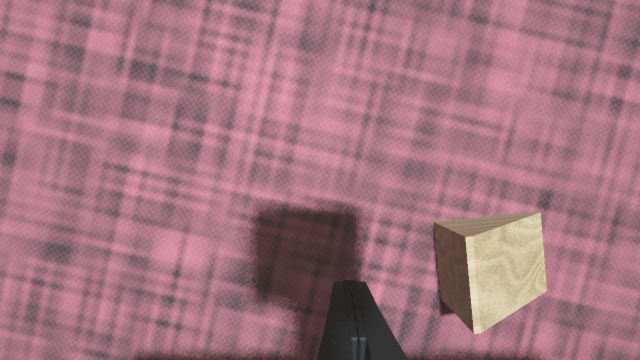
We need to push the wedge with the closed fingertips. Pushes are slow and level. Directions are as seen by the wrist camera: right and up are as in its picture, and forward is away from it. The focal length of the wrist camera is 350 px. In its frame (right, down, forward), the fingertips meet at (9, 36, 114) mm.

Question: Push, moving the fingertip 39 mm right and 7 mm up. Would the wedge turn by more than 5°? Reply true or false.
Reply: false
